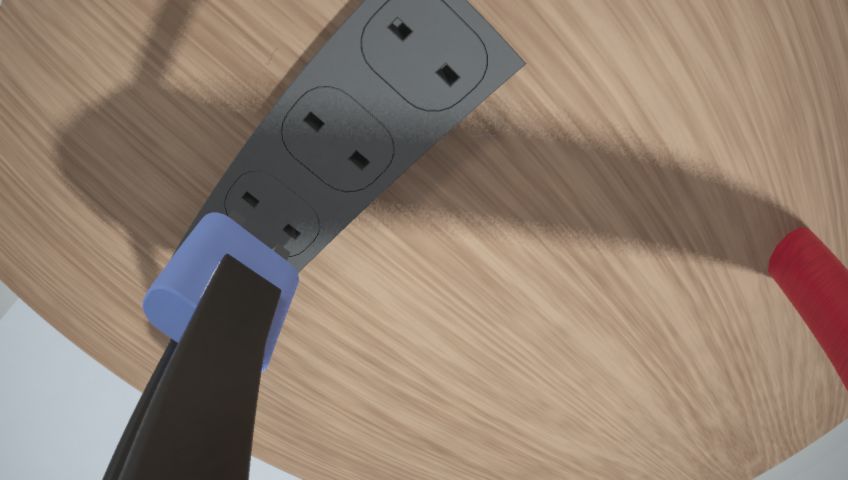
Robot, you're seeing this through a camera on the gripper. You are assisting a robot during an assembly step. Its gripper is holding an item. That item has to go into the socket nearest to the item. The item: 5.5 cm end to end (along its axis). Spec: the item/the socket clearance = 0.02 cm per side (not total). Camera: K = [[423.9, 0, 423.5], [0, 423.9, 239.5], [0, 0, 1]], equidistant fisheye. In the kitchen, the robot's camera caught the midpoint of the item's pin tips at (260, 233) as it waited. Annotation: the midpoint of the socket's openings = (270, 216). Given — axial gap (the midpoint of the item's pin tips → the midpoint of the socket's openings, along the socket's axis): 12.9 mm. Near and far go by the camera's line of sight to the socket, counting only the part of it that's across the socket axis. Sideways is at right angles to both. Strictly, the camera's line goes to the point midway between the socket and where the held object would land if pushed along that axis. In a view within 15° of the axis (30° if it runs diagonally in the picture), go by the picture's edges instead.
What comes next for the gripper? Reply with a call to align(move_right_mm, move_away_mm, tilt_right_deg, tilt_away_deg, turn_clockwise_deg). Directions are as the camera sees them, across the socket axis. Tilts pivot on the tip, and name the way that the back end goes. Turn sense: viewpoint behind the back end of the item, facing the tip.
align(0.1, 0.0, 0, 1, 0)

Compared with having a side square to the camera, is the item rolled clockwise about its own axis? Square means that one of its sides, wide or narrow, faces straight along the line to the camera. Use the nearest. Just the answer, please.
yes

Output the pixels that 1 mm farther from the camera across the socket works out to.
1.9

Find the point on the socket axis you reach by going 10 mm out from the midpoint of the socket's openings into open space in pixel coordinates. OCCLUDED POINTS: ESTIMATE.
(262, 229)

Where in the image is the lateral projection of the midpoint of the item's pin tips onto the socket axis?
(260, 233)

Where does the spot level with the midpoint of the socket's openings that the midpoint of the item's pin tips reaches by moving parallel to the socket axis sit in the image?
(270, 216)

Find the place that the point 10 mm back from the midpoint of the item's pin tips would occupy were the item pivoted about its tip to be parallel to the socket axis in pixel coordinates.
(251, 248)
